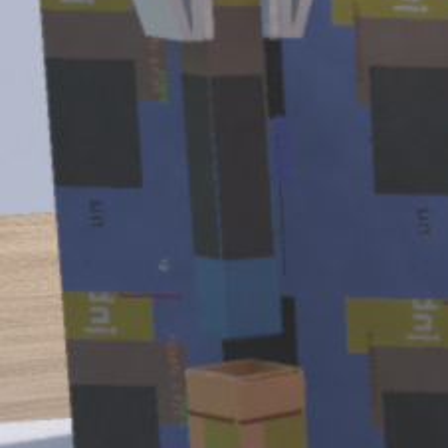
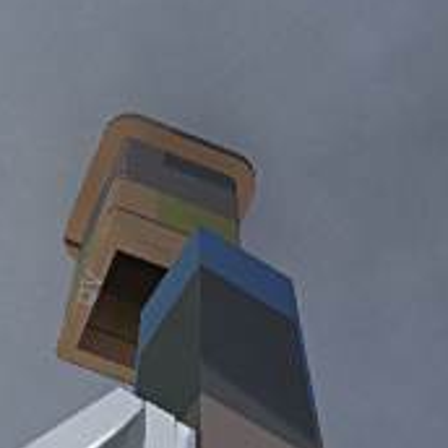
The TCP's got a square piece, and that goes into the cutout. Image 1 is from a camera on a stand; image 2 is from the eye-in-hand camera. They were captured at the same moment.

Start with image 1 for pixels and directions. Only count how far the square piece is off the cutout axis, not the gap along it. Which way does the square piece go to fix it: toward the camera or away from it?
Toward the camera, 7 mm.
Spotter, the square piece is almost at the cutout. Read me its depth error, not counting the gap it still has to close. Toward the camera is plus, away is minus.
-7 mm
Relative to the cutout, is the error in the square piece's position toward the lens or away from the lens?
Away from the lens
